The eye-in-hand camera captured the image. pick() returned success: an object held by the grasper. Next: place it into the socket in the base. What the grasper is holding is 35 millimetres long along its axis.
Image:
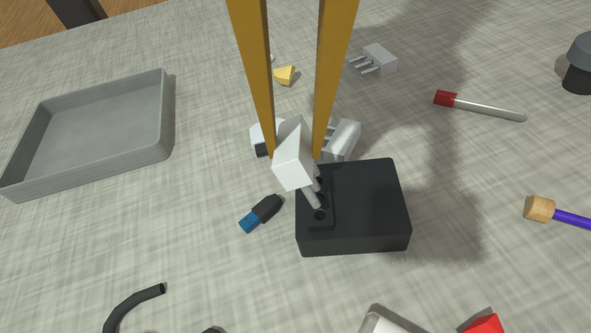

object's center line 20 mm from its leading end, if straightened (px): (312, 164)
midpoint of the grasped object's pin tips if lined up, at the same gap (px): (316, 180)

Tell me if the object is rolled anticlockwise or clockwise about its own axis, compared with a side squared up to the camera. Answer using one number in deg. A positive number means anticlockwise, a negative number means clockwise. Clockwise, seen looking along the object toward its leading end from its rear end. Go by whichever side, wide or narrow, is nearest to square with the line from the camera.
-20
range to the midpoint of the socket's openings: 17.5 cm

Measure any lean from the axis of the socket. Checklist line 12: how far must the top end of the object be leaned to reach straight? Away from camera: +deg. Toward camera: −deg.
-13°

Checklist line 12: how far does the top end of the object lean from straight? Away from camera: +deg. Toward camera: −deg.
13°
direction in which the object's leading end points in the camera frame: [0.43, 0.71, 0.56]

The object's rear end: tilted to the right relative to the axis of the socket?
no
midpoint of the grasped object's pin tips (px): (316, 188)
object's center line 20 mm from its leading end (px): (300, 161)
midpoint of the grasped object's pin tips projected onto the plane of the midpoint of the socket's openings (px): (319, 204)
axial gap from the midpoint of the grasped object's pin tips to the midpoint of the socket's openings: 15.4 mm

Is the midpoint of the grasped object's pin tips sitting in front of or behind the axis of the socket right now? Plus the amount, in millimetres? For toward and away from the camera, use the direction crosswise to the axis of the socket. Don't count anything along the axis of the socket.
5.2 mm in front

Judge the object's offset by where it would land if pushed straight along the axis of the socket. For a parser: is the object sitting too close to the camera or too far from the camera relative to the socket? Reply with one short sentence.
It is too close to the camera.
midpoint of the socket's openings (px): (318, 196)
